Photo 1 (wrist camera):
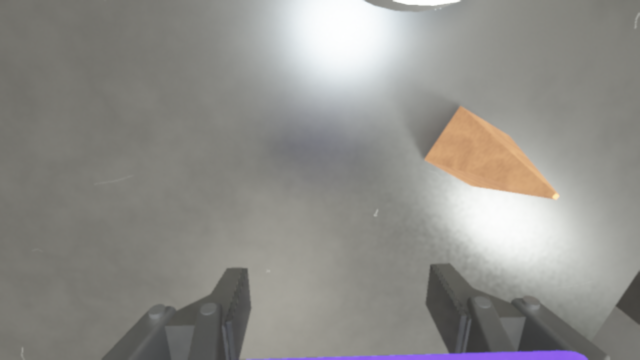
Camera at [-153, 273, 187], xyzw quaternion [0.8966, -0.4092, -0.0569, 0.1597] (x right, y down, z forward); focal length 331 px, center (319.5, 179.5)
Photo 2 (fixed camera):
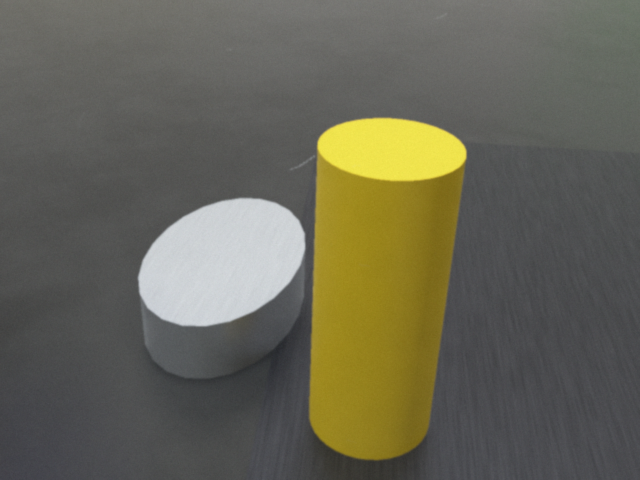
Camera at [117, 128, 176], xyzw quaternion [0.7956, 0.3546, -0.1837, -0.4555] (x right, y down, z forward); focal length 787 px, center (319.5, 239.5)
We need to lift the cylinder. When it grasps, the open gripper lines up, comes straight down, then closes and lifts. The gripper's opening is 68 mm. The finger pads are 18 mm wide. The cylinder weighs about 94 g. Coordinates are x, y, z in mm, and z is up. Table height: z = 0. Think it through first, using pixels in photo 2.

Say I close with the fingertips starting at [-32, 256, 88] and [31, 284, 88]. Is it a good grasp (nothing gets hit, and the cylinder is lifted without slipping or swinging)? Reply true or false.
Open fingertips: [281, 143] and [534, 195]
Their height above the table: 88 mm
Way in: clear.
The fingers overlap it by 5 mm from their tips.
Width at the pads: 37 mm
Once gripped, the pads press on it head-on.
Weight: about 94 g
Center of mass: [379, 295], 1 mm horizontally from the middle of where it's gripped
The pads can hold that.
Answer: true
